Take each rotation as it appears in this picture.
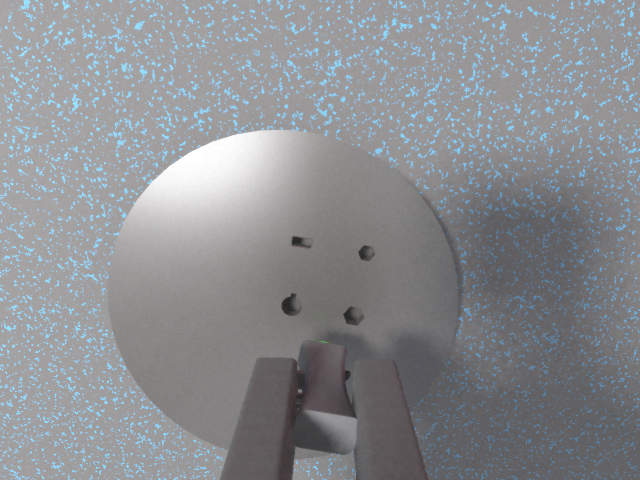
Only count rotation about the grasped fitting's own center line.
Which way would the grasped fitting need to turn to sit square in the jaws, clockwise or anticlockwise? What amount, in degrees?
anticlockwise, 11.9 degrees
